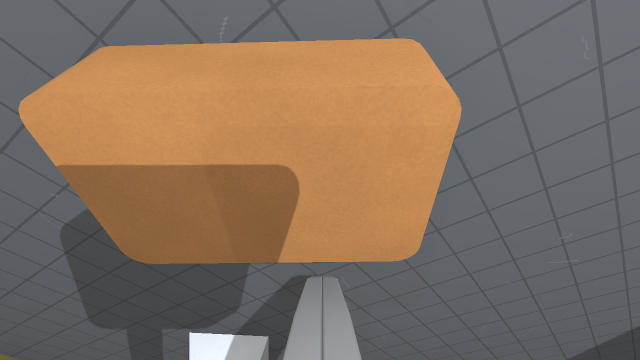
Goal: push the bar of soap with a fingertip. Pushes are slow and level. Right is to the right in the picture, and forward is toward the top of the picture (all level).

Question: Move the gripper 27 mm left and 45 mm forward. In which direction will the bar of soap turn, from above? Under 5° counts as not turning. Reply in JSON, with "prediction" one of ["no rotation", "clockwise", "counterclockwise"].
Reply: {"prediction": "clockwise"}
